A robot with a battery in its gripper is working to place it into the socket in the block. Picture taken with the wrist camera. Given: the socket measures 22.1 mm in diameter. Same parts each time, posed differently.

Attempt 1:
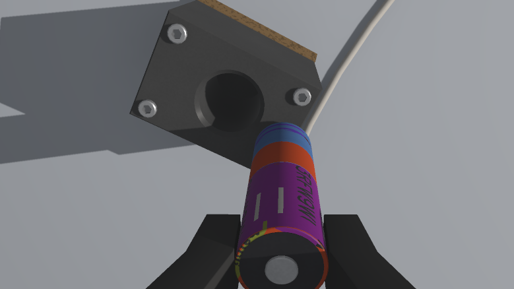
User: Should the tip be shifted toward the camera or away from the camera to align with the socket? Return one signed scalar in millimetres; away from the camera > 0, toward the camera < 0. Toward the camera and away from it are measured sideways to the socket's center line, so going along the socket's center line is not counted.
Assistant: -12.1

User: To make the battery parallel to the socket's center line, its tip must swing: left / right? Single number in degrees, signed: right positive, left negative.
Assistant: 0

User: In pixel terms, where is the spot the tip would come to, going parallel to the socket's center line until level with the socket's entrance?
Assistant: [283, 146]

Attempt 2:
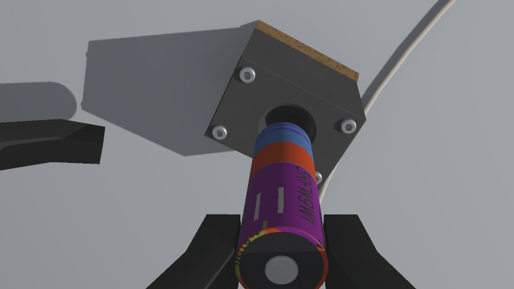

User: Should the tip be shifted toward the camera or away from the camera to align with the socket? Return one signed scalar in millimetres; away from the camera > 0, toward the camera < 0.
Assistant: 5.3

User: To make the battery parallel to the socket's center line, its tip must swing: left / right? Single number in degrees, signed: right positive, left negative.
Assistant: 3

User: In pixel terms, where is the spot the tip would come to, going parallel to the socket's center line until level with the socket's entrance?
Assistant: [287, 119]

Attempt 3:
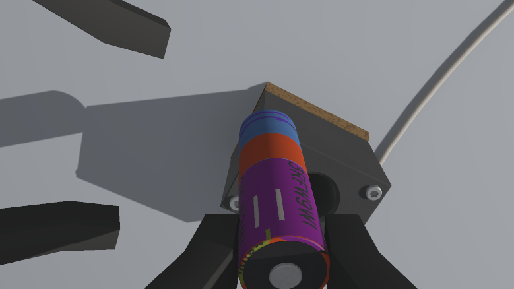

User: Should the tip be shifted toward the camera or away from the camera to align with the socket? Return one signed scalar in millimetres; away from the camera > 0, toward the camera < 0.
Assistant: 31.5

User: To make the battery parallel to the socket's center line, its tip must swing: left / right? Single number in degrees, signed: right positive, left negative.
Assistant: 4

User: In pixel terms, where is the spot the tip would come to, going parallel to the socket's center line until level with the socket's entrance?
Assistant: [268, 128]
